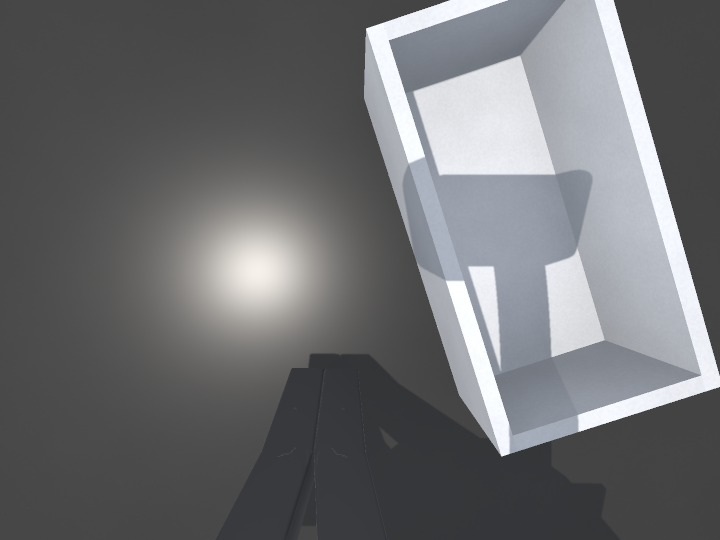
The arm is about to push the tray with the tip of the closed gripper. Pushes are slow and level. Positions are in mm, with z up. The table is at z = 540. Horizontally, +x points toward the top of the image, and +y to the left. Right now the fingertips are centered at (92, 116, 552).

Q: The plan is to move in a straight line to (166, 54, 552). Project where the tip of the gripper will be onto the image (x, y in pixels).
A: (532, 132)

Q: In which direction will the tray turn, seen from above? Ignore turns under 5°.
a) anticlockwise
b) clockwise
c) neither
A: b
